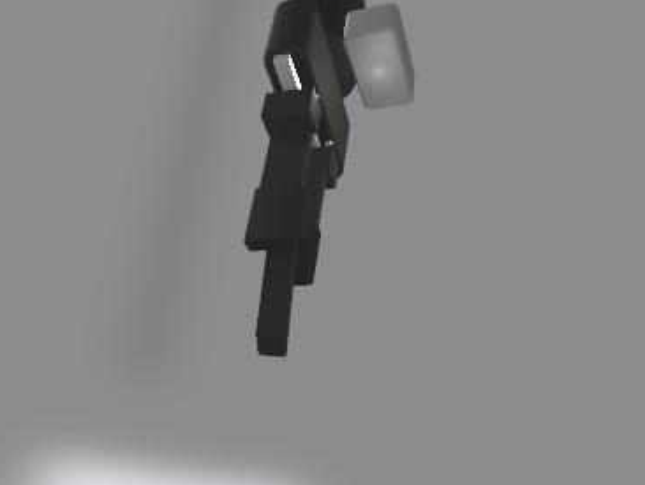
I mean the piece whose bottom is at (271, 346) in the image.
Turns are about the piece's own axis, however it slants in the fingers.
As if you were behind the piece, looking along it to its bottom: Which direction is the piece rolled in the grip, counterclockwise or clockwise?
counterclockwise

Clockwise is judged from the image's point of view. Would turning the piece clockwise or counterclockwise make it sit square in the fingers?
counterclockwise
